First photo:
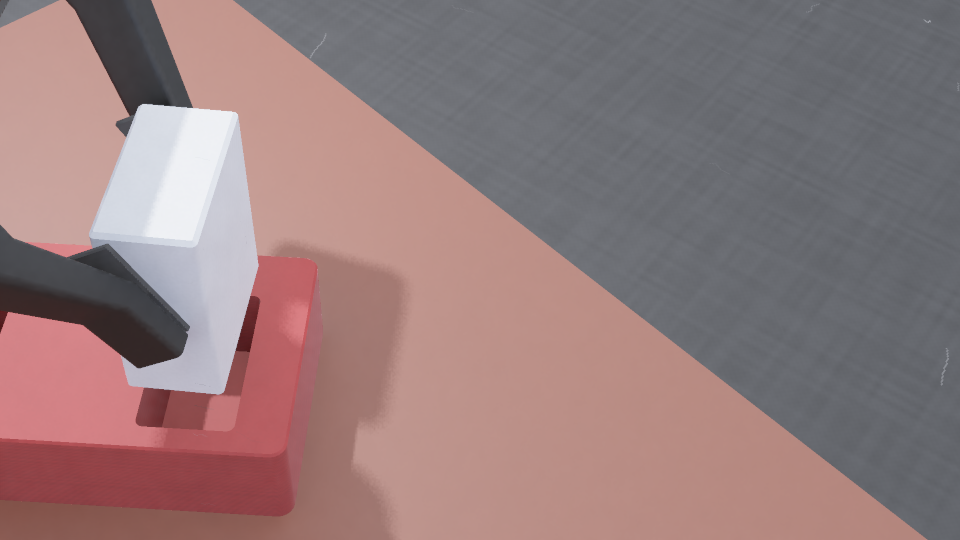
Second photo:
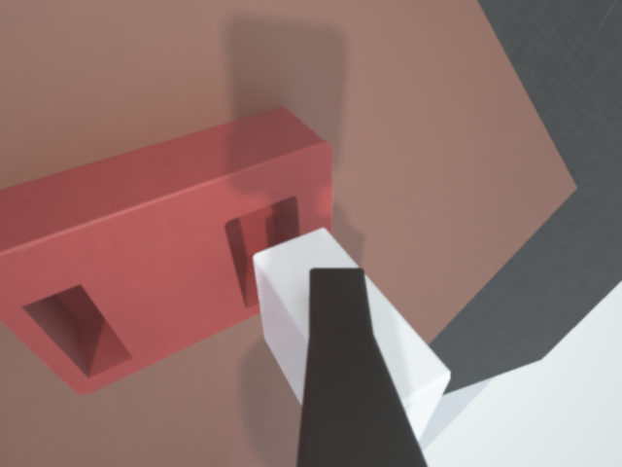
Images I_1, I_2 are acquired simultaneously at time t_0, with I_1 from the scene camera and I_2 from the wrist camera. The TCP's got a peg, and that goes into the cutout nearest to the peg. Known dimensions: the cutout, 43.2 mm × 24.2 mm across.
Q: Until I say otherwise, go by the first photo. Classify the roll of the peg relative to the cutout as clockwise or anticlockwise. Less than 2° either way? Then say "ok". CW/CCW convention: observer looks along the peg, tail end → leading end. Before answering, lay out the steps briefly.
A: Across its leading end, its midline runs from (154, 320) to (238, 328)
Matched to the cutout, that would run from (153, 321) to (238, 326)
So it's rolled about 3° clockwise
Answer: Clockwise

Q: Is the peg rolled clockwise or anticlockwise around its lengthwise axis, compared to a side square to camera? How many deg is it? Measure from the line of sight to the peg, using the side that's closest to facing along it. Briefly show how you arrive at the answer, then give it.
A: Across its leading end, its midline runs from (154, 320) to (238, 328)
Square to the camera, that would run from (153, 332) to (238, 315)
So it's rolled about 21° clockwise
Answer: Clockwise, 21°

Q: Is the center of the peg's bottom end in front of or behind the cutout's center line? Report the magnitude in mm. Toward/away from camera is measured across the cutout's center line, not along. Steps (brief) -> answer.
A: The first photo: leading end at (196, 324), cutout at (200, 358)
The second photo: leading end at (291, 286), cutout at (269, 256)
Let g be the gap along the axis, d the offset away from the first photo's camera, and s the offset to the right in the first photo
s ≈ 0.6 mm
In the first photo it looks 8.4 mm out along the axis: 0.63 g + 0.78 d = 8.4
In the second photo it looks 11.5 mm out along the axis: 0.76 g - 0.64 d - 0.03 s = 11.5
Solving: g = 14.4 mm, d = -0.9 mm
Answer: In front, 0.9 mm
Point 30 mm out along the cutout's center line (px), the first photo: (184, 279)
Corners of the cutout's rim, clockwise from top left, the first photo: (169, 291), (261, 296), (233, 431), (133, 425)
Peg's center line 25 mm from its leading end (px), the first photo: (182, 255)
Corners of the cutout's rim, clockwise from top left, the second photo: (223, 222), (296, 194), (303, 282), (245, 309)
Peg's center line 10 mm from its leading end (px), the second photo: (306, 308)
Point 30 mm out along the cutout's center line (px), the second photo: (313, 322)
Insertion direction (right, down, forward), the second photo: [-0.49, -0.60, 0.63]
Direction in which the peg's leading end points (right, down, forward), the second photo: [-0.49, -0.60, 0.63]
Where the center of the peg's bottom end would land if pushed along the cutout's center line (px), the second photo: (271, 257)
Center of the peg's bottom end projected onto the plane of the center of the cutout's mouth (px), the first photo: (203, 360)
